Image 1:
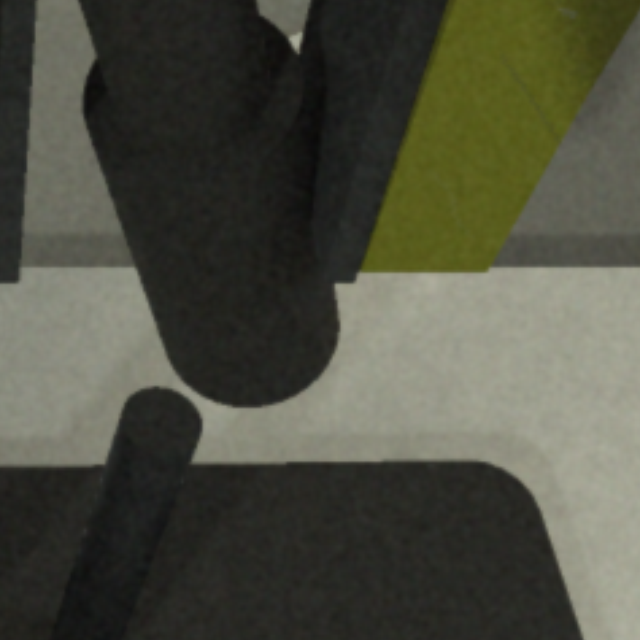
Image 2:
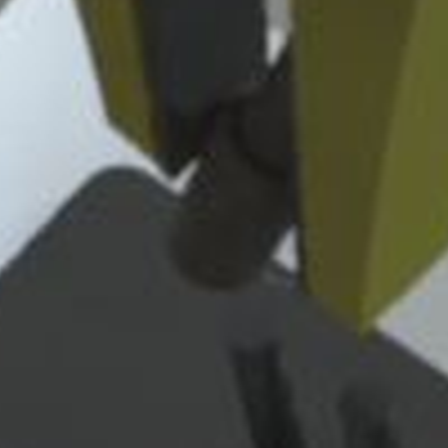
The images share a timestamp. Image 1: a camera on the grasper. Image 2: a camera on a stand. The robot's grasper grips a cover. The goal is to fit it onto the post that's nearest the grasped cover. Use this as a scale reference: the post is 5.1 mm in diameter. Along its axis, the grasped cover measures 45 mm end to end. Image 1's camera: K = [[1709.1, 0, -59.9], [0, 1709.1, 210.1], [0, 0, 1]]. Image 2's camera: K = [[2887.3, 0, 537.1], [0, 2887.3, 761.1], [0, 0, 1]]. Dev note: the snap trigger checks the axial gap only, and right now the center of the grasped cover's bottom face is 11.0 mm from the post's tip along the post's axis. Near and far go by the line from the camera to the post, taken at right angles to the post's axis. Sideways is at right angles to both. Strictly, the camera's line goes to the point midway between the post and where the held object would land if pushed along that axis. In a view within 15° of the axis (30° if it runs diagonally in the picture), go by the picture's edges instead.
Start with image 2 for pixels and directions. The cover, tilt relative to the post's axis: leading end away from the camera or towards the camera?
away

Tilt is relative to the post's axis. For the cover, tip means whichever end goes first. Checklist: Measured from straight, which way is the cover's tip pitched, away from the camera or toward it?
The tip is pitched 12° away from the camera.

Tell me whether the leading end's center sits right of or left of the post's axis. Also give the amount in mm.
left, 1.1 mm

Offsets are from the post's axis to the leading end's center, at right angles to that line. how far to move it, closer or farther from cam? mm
closer, 2.8 mm

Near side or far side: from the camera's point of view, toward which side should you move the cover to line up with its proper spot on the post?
Near side

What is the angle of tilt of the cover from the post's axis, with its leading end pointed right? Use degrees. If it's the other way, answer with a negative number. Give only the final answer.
-18

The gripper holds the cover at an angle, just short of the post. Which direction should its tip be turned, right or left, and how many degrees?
Right, 18 degrees
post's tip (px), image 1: [162, 421]
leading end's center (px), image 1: [250, 329]
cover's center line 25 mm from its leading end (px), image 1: [189, 86]
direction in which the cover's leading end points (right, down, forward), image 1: [0.26, 0.50, 0.83]
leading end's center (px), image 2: [217, 241]
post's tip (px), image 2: [250, 324]
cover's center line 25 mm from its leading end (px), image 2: [286, 126]
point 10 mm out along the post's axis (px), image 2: [236, 270]
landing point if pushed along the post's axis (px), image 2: [232, 301]
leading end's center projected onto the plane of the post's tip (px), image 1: [209, 432]

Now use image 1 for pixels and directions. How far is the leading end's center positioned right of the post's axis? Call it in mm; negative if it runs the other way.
+3.0

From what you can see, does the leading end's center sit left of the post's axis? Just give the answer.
no
